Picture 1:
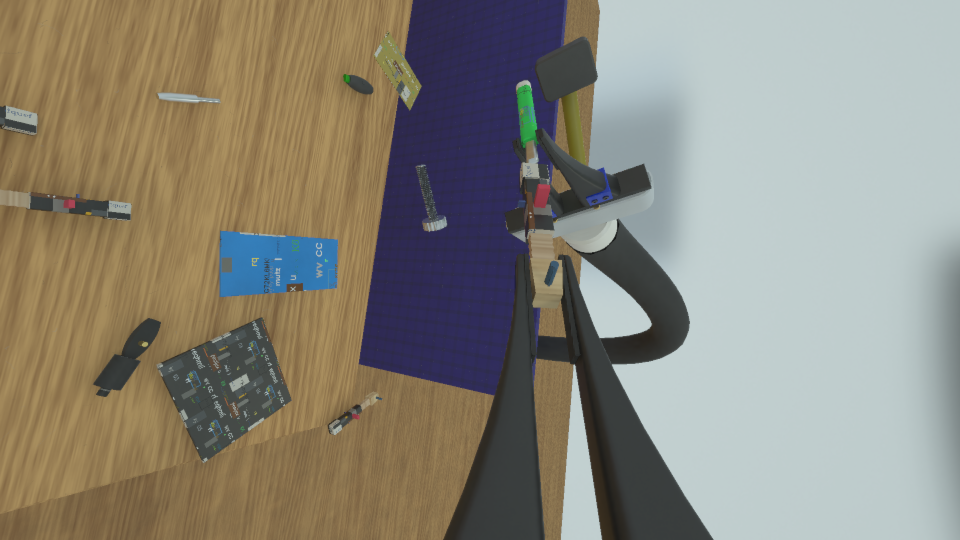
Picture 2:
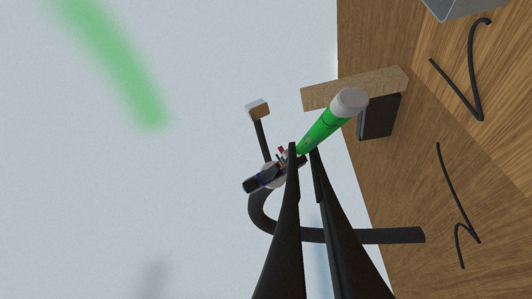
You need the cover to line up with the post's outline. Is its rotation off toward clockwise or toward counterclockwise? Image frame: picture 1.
It's off toward clockwise.
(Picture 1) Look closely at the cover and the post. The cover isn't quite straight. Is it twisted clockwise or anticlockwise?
clockwise
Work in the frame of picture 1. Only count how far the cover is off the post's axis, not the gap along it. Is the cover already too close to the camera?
Yes
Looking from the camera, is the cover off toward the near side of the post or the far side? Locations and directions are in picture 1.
Near side
